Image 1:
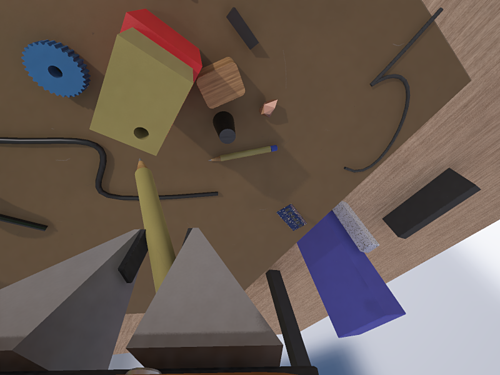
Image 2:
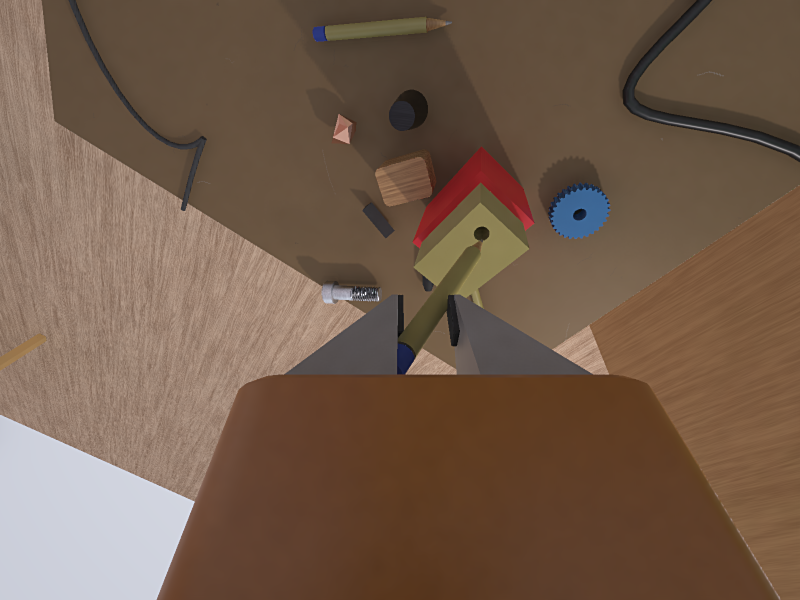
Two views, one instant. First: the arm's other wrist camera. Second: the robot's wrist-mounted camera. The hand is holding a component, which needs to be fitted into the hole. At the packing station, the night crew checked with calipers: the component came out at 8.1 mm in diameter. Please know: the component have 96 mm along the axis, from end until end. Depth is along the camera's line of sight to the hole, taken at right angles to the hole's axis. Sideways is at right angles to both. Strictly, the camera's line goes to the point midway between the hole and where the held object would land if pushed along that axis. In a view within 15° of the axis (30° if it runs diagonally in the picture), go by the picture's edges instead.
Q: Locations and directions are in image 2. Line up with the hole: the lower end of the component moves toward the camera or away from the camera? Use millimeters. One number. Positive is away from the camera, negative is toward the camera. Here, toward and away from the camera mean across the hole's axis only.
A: +6
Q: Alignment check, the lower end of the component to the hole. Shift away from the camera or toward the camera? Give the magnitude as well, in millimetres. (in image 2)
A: away, 6 mm
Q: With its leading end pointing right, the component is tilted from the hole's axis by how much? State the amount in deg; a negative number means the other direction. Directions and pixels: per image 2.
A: +16
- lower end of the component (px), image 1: (140, 158)
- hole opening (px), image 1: (141, 133)
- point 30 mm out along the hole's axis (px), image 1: (131, 160)
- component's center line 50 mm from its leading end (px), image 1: (153, 217)
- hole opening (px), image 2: (481, 233)
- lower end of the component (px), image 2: (482, 239)
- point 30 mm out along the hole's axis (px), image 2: (481, 259)
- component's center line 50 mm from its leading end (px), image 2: (446, 291)
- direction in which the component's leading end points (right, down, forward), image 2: [0.46, -0.53, 0.71]
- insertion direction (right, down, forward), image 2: [0.20, -0.58, 0.79]
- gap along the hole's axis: 20 mm
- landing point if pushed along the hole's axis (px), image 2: (482, 223)
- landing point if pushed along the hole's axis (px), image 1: (145, 141)
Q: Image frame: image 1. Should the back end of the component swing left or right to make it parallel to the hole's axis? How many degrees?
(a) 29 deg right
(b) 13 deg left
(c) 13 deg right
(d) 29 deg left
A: b
